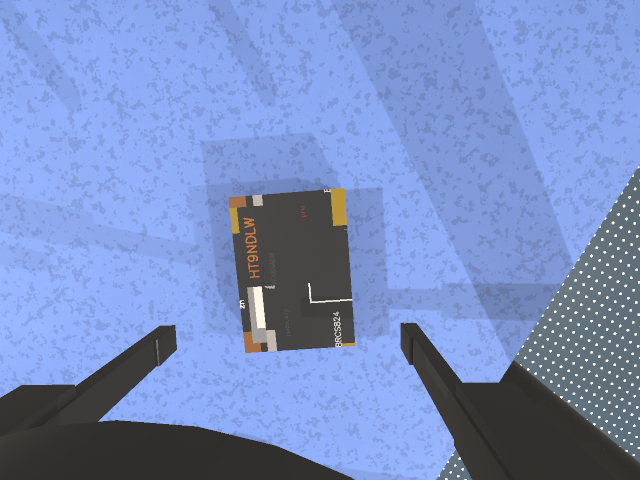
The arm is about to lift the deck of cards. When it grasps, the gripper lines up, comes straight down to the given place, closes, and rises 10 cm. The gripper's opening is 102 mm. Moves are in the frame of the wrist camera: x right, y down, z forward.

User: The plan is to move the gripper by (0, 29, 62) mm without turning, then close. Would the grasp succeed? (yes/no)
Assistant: no

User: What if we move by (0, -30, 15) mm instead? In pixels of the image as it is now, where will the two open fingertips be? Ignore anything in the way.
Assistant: (190, 269) and (392, 266)

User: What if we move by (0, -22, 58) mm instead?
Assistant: (218, 274) and (376, 272)

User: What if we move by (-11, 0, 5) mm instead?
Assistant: (158, 333) and (373, 331)

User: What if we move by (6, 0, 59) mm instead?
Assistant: (227, 308) and (384, 306)
